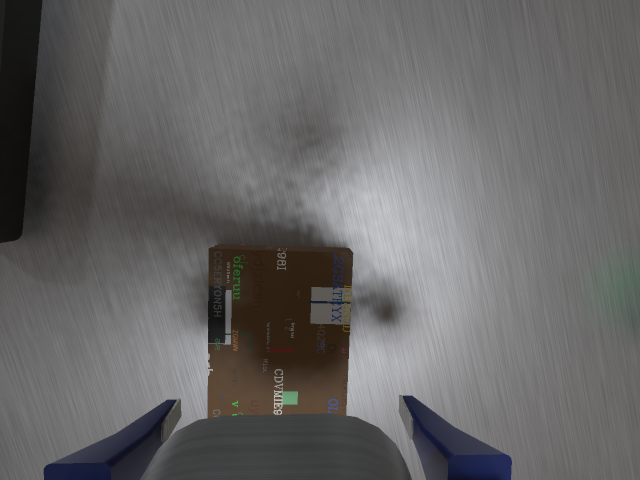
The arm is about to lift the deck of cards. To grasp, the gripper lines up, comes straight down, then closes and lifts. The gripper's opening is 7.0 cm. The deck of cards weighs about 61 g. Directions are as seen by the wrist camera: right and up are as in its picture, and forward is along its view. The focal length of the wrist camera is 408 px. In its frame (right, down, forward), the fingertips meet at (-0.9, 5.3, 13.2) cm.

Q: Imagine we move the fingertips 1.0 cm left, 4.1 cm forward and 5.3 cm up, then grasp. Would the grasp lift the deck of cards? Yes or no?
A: No
